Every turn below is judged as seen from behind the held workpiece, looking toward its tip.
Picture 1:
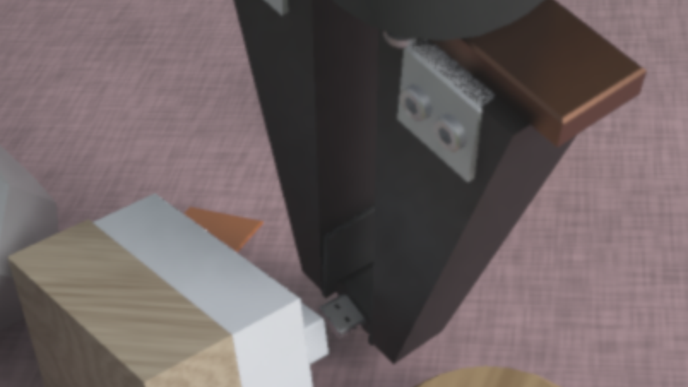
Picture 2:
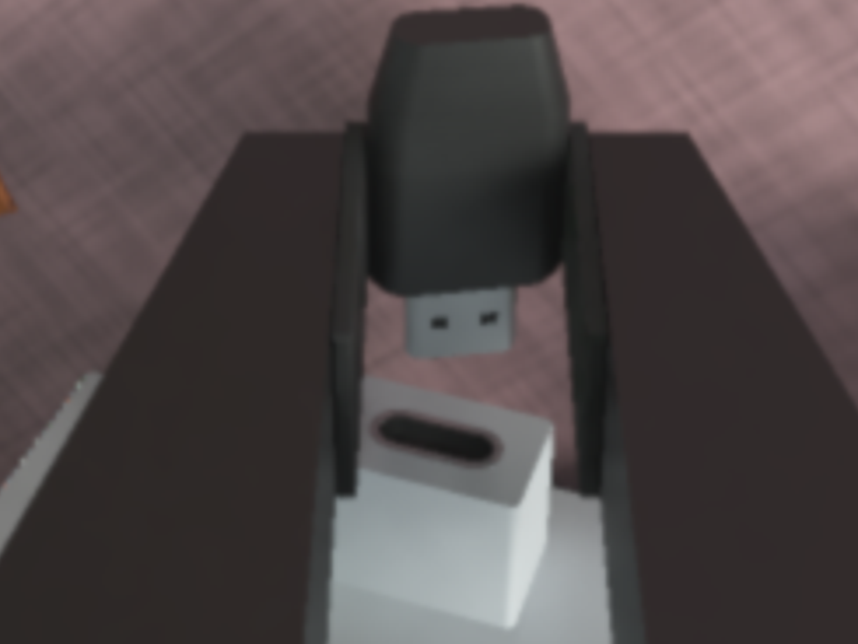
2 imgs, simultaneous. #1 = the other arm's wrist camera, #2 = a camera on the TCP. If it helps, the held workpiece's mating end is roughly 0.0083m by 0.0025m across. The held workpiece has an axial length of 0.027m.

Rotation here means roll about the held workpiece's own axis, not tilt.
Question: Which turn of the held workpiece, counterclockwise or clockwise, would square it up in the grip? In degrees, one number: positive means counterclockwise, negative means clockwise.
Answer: -10
